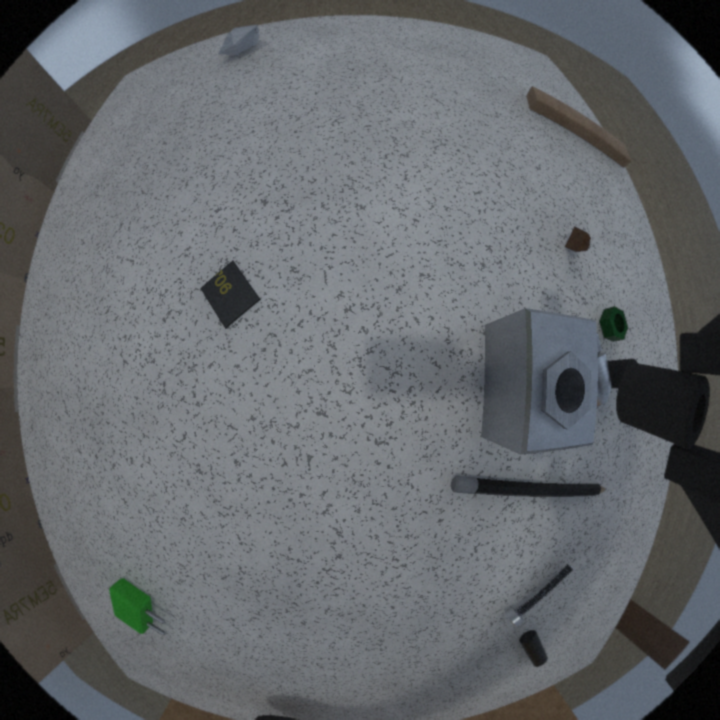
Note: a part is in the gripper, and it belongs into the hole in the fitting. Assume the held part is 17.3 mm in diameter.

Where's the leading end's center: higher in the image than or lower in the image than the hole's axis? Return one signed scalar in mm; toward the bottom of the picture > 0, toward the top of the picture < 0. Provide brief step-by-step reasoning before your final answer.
Leading end at [632, 393], hole at [570, 390]
Gap along the axis ≈ 34.8 mm
Pushed straight in, it lands at [560, 390]
Its miss has a component of 0.8 px toward the bottom of the picture
Scale that way ≈ 2.64 px/mm
Offset = 0.8 / 2.64 = 0.3 mm
Answer: 0.3
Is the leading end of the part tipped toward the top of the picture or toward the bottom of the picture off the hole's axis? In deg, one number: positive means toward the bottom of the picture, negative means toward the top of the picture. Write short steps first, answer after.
Leading end at [632, 393]
20 mm back along its center line: [688, 410]
If it were straight, that would be at [689, 395]
The difference has a component of 15.2 px toward the bottom of the picture
At about 4.29 px/mm, that's 15.2 / 4.29 = 3.5 mm
Its back end leans asin(3.5 / 20) = 10° that way, so its leading end points toward the top of the picture
Answer: -10
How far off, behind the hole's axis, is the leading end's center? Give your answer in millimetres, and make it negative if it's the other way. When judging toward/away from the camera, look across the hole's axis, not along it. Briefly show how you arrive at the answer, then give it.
Leading end at [632, 393], hole at [570, 390]
Gap along the axis ≈ 34.8 mm
Pushed straight in, it lands at [560, 390]
Its miss has a component of 10.5 px toward the viewer
Scale that way ≈ 1.76 px/mm
Offset = 10.5 / 1.76 = 6.0 mm
Answer: -6.0
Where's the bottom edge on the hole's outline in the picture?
[569, 413]
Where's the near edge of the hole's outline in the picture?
[555, 389]
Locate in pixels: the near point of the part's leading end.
[617, 393]
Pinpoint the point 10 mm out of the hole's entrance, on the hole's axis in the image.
[588, 391]
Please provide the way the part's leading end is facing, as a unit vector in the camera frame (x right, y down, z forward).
[-0.05, -0.12, 0.99]
